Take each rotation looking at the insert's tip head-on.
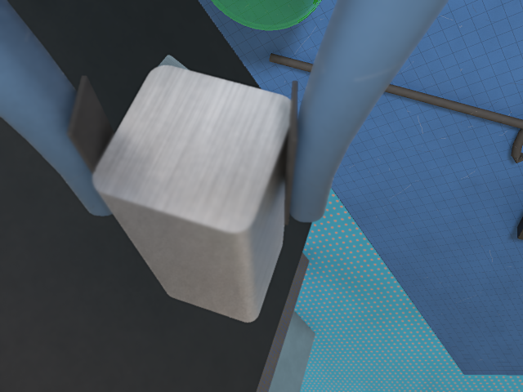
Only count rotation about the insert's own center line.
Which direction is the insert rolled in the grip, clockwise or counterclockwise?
counterclockwise
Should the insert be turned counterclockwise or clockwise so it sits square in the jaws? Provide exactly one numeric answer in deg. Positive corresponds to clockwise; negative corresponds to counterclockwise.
17
